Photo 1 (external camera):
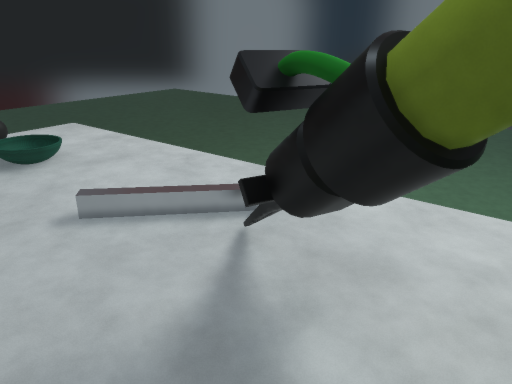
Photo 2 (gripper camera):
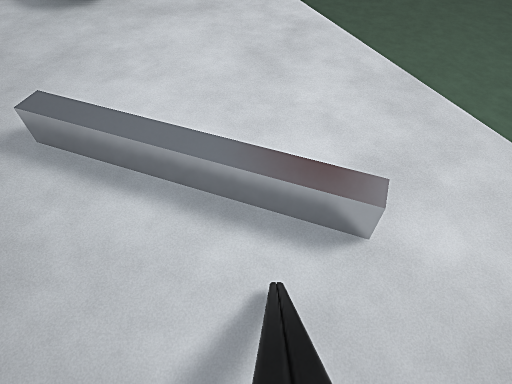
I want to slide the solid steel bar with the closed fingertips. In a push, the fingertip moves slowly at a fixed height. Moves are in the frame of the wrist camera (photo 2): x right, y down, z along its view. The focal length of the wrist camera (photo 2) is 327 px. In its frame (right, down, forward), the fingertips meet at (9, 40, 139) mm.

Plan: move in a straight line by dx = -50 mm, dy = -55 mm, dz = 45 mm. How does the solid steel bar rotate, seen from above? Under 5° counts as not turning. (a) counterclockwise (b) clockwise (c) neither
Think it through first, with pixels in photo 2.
The push goes from (276, 286) to (182, 165).
In photo 2, it goes mostly up.
The center of mass is at (187, 157). Projected to the push's height, it's at (190, 168).
The push's line passes through the center of mass.
Pushing up, through the center of mass, slides it with almost no turn.
Answer: c

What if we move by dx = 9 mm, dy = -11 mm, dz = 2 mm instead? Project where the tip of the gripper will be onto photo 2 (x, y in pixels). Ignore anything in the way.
(297, 260)
